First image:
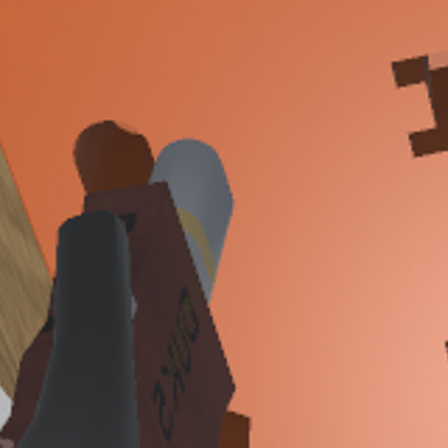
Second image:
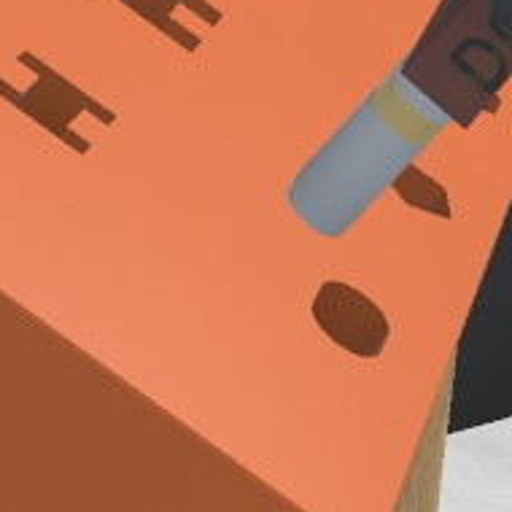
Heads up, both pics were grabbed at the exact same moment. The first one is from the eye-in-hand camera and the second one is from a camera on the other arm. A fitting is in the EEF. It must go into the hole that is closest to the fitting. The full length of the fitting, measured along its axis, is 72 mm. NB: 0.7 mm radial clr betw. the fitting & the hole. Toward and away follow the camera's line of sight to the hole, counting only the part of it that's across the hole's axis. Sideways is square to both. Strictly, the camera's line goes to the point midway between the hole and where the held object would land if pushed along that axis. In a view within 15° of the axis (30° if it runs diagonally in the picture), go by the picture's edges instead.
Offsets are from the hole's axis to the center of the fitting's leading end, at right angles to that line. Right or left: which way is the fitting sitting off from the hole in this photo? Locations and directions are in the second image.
left
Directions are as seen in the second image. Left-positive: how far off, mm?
9.2 mm
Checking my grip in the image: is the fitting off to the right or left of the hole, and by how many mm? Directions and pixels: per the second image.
Left, 9.2 mm
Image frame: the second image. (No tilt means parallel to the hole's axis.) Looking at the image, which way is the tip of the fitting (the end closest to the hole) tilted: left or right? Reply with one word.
left
